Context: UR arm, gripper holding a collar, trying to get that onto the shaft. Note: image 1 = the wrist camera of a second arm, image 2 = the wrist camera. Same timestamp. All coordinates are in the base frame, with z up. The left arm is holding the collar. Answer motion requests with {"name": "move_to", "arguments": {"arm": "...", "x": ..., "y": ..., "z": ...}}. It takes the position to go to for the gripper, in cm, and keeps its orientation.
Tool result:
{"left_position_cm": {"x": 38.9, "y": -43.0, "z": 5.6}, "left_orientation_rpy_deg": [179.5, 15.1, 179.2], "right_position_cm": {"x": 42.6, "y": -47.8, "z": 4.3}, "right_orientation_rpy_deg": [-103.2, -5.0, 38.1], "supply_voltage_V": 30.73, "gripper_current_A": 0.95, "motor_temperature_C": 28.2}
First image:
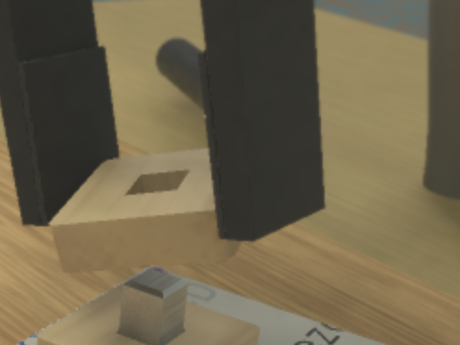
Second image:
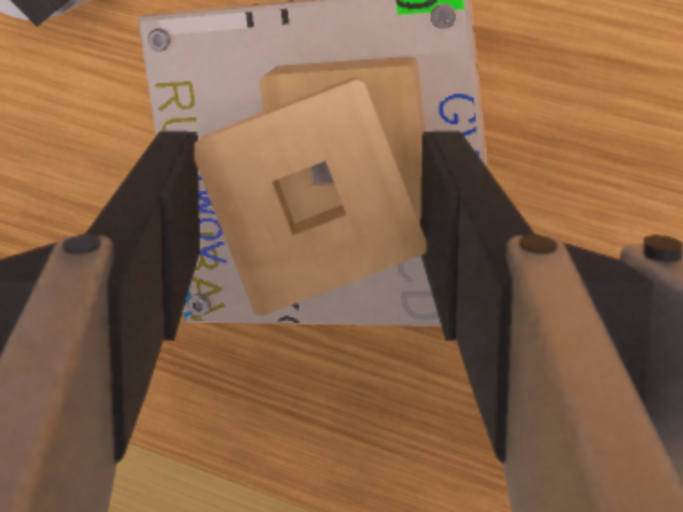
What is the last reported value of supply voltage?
30.73 V
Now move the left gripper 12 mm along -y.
{"name": "move_to", "arguments": {"arm": "left", "x": 38.9, "y": -44.2, "z": 5.6}}
